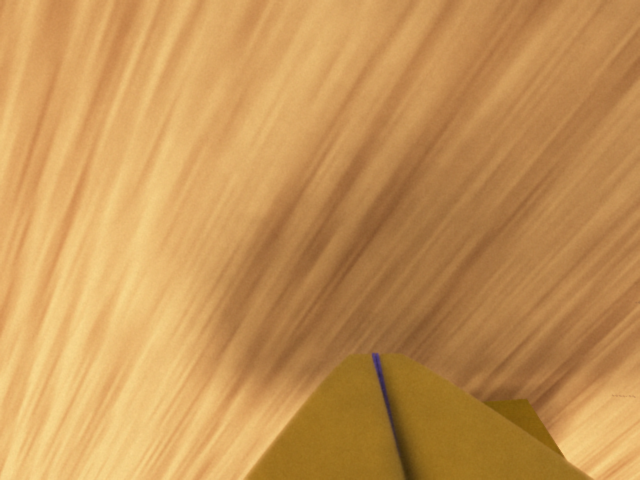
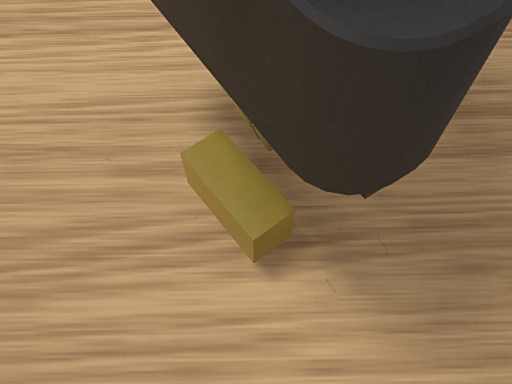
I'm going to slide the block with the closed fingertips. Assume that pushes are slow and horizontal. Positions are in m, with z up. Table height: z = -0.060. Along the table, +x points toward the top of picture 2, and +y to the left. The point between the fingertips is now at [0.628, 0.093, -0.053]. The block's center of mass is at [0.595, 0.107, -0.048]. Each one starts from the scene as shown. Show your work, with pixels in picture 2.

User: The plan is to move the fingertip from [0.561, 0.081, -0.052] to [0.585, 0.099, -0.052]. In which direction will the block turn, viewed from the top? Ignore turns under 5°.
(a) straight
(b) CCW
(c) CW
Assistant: Center of mass: [236, 195]
Path: [300, 273] to [255, 221]
The line of the push goes through the center of mass.
That leaves almost no lever to turn it.
Answer: a

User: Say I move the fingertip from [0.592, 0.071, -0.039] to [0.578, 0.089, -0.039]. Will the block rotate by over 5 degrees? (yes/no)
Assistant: Center of mass: [236, 195]
Path: [324, 191] to [281, 222]
Looking along the push, its line passes 0.024 m left of the center of mass.
Pushing on the left turns it clockwise.
Answer: yes
